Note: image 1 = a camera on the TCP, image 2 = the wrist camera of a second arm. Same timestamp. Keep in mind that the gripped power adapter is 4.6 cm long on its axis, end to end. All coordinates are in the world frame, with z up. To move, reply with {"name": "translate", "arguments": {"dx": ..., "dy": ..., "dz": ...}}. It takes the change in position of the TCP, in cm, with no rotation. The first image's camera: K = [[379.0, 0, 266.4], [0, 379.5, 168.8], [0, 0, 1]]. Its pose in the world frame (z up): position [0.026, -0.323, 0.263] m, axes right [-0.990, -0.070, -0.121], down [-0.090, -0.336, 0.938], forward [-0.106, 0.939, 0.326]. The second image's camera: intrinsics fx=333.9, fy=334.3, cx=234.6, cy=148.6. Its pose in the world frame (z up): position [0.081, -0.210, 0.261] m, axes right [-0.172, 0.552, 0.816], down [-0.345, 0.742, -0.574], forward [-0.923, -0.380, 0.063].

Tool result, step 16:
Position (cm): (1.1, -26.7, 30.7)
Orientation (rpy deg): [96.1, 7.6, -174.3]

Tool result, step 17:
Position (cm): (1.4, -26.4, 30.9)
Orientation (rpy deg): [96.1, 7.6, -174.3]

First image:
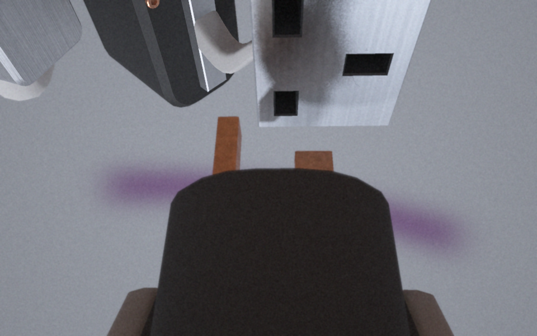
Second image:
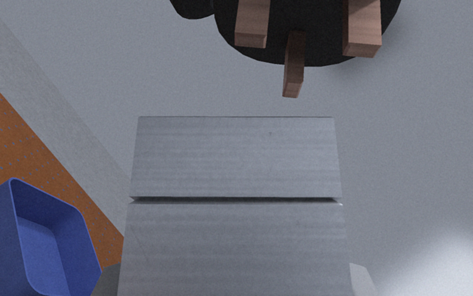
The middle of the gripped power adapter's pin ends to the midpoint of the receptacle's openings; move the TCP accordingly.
{"name": "translate", "arguments": {"dx": -0.9, "dy": 0.2, "dz": -2.0}}
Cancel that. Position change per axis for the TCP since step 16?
(0.3, 0.3, 0.2)
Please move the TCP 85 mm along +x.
{"name": "translate", "arguments": {"dx": 8.5, "dy": 0.0, "dz": 0.0}}
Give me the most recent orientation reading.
[96.1, 7.6, -174.3]
